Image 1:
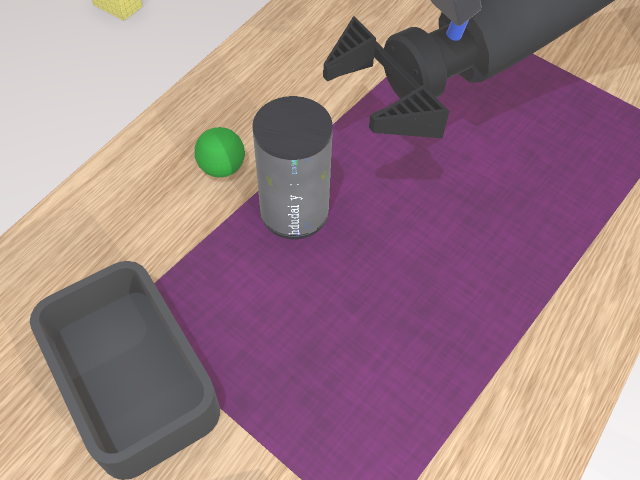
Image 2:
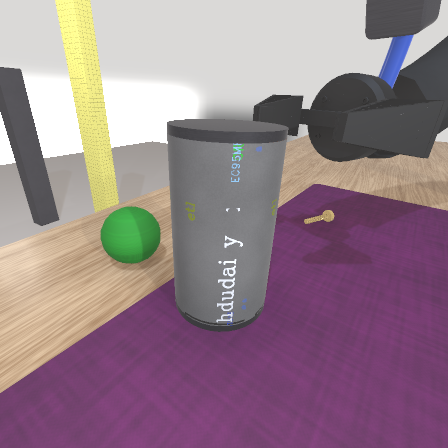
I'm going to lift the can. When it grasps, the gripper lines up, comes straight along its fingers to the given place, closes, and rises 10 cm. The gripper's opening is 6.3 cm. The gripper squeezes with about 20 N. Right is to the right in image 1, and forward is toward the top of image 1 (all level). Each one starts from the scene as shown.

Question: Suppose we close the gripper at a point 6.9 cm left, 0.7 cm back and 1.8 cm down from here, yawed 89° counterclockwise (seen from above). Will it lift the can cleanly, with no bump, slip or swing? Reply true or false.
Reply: false

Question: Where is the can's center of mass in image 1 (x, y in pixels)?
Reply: (293, 171)

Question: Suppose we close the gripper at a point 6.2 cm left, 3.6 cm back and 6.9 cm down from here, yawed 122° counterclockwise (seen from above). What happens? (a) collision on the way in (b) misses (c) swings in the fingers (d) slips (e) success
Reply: a

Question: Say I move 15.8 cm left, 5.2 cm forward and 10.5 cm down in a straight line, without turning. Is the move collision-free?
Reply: No

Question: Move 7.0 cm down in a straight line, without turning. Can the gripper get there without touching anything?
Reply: Yes

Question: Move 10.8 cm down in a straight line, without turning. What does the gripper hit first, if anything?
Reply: The table
